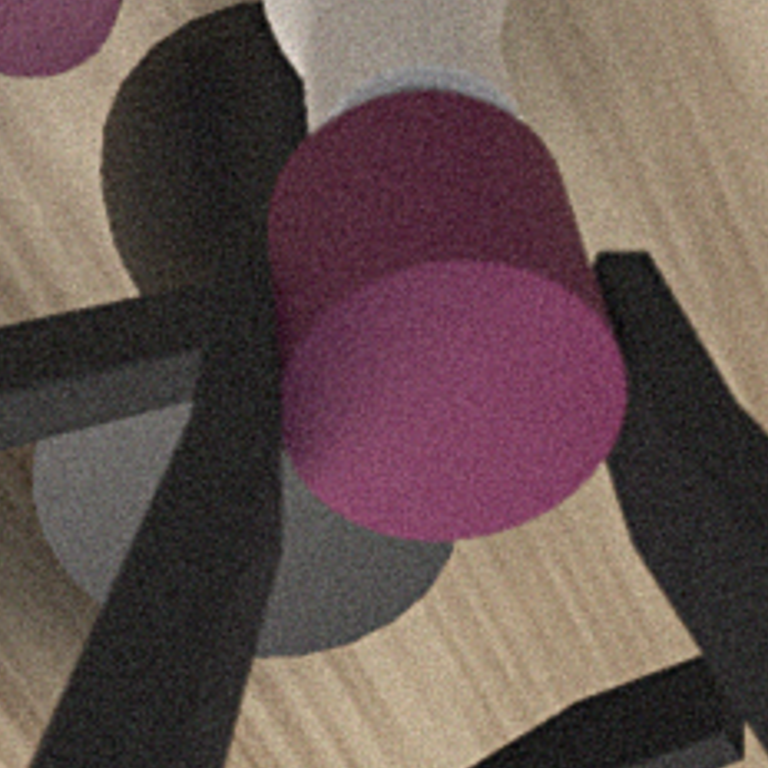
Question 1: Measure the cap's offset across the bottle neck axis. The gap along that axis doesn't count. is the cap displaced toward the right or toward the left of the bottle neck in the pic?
toward the left
